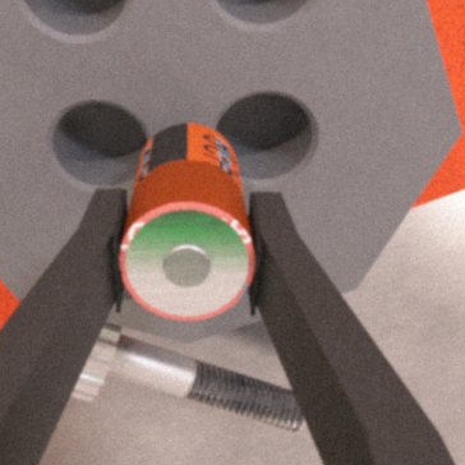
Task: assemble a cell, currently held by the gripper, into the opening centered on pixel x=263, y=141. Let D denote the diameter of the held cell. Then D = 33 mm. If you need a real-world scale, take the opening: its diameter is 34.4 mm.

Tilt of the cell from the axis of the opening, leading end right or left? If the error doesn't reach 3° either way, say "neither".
neither
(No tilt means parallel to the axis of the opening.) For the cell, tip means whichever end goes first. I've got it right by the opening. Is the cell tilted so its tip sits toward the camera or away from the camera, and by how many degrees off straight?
Tip away from the camera, 9°
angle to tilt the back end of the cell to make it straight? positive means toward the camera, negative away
-9°
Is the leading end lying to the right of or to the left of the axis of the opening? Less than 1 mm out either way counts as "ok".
Left
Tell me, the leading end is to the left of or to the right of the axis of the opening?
Left
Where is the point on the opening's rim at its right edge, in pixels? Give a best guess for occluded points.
(313, 136)
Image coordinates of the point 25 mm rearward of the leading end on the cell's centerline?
(187, 202)
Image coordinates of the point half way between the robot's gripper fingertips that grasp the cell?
(187, 222)
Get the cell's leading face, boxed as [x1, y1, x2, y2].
[138, 123, 237, 214]
